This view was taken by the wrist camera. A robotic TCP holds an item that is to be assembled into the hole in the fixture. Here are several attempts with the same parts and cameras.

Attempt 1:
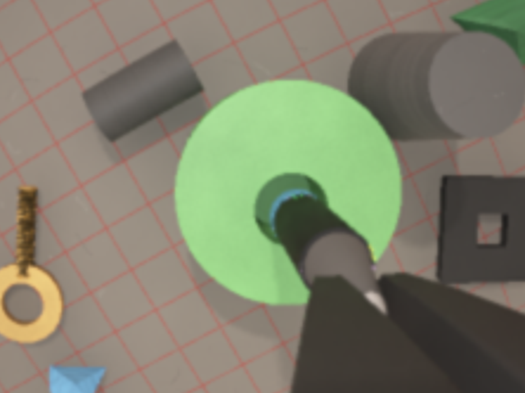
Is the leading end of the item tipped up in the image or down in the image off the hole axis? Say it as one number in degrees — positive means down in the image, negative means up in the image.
0

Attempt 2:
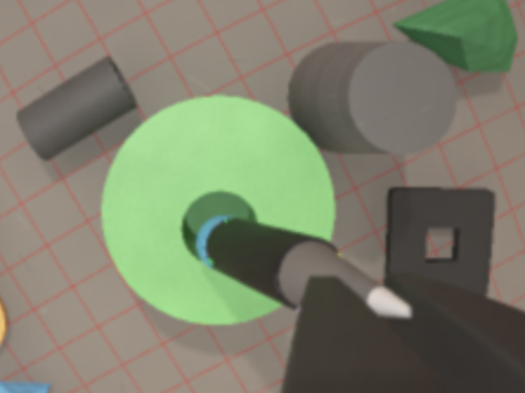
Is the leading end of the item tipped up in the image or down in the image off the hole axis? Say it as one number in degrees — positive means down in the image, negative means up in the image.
5

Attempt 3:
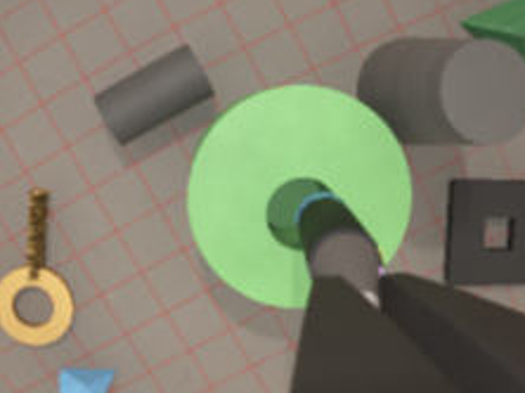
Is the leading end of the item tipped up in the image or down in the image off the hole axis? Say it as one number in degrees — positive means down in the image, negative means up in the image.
1

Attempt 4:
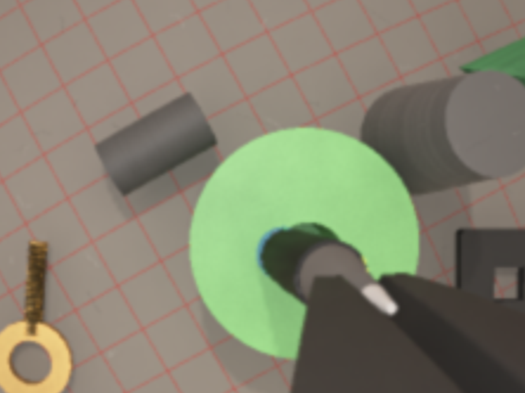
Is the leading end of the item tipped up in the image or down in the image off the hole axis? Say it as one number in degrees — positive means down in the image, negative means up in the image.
0

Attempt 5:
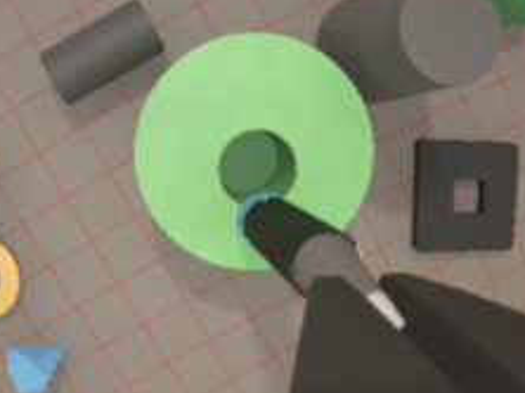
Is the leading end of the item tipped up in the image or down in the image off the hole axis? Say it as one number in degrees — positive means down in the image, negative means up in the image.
0

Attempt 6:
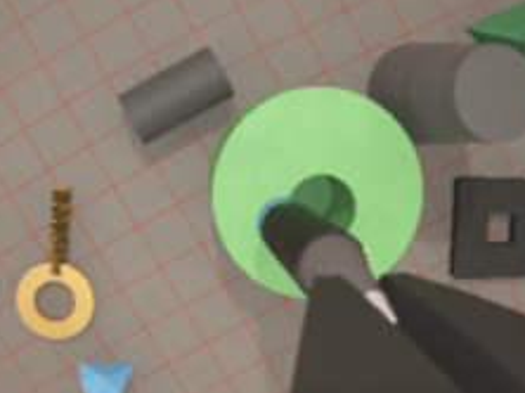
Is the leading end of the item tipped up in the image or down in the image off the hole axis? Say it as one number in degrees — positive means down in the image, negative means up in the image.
1
